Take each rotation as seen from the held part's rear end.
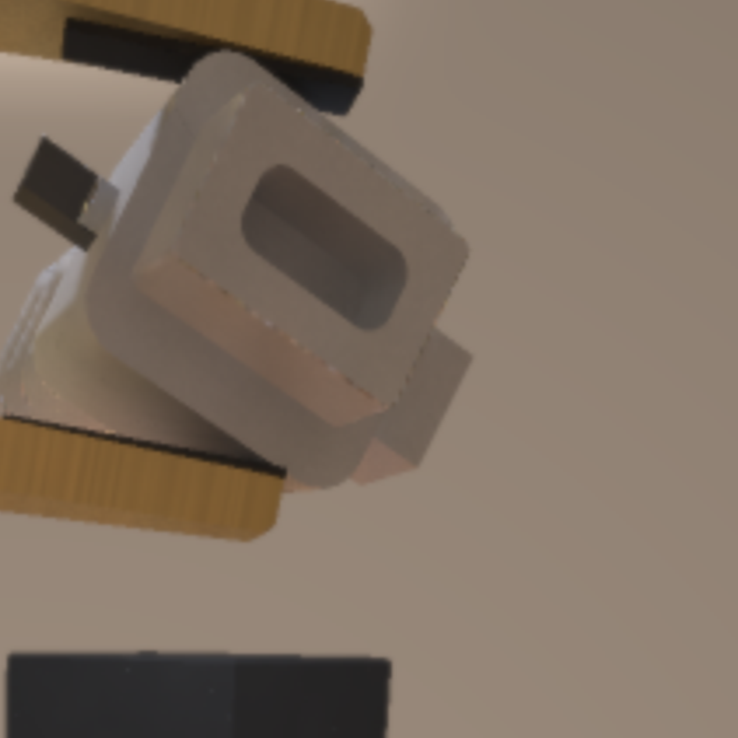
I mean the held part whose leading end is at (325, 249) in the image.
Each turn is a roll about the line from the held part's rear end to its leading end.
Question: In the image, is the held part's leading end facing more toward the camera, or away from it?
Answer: toward
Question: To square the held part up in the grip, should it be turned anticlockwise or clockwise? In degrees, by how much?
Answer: 18 deg clockwise
